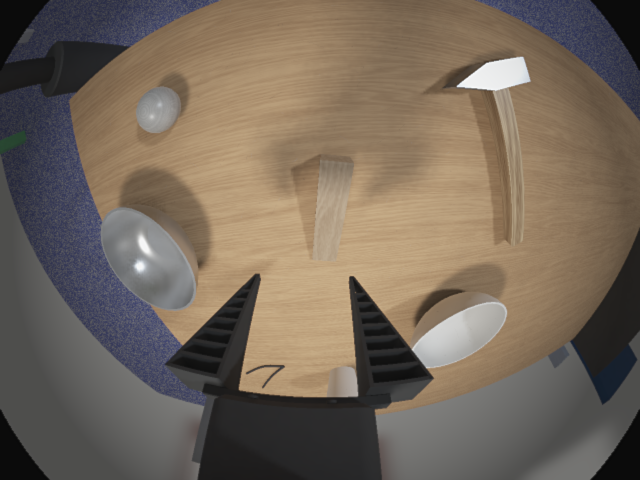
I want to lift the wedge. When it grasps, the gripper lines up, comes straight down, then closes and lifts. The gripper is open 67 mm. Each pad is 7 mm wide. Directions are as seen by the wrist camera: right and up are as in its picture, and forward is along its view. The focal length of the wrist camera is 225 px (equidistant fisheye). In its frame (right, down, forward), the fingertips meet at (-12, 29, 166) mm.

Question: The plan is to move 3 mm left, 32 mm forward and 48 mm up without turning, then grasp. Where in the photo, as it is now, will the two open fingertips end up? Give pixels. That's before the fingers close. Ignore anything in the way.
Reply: (266, 217) and (341, 218)

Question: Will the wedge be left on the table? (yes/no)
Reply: yes

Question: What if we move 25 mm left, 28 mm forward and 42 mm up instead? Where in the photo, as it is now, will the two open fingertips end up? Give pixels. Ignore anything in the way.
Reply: (242, 224) and (316, 225)

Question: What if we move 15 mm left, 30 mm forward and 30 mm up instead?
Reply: (252, 237) and (327, 238)

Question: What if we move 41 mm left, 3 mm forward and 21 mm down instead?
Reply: (215, 298) and (295, 304)

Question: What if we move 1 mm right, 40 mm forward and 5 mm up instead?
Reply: (272, 265) and (344, 266)
